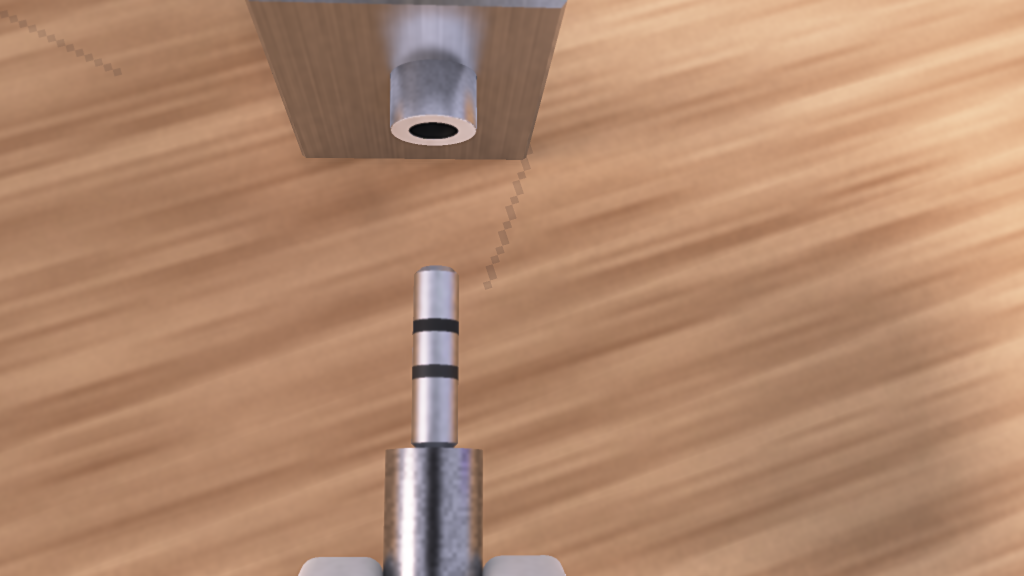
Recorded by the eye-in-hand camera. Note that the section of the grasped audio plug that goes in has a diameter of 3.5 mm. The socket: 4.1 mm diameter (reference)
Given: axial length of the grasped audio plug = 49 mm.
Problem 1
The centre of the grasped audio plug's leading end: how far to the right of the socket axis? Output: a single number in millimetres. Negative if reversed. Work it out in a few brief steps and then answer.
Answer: Tip at (436, 269), socket at (433, 130)
Gap along the axis ≈ 12.4 mm
Pushed straight in, it lands at (436, 118)
Its miss has a component of 2.6 px to the right
Scale that way ≈ 12.33 px/mm
Offset = 2.6 / 12.33 = 0.2 mm
Answer: 0.2
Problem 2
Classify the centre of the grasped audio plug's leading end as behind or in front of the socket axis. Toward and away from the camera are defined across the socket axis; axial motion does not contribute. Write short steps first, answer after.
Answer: Tip at (436, 269), socket at (433, 130)
Gap along the axis ≈ 12.4 mm
Pushed straight in, it lands at (436, 118)
Its miss has a component of 12.1 px toward the viewer
Scale that way ≈ 4.42 px/mm
Offset = 12.1 / 4.42 = 2.7 mm
Answer: in front
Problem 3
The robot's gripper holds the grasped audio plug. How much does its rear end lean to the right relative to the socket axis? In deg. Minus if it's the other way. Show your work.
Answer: Tip at (436, 269)
20 mm back along its center line: (433, 532)
If it were straight, that would be at (437, 532)
The difference has a component of 3.9 px to the left
At about 13.54 px/mm, that's 3.9 / 13.54 = 0.3 mm
Its rear end leans asin(0.3 / 20) = 1° that way, so its tip points to the right
Answer: -1
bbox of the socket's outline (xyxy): [408, 121, 458, 139]
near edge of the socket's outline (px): (433, 121)
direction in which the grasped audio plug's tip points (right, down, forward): [0.00, -0.98, 0.19]
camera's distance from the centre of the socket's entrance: 8.8 cm
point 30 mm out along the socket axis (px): (434, 499)
